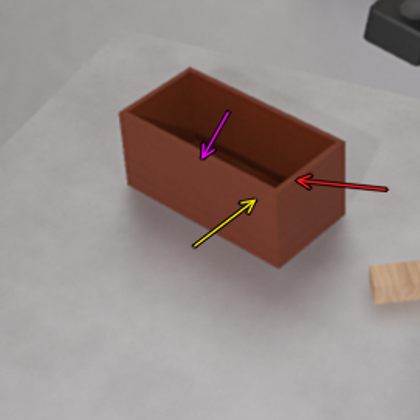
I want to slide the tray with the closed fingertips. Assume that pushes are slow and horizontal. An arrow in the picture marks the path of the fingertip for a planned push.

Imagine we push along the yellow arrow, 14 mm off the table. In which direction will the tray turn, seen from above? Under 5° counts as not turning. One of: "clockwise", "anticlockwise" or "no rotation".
anticlockwise
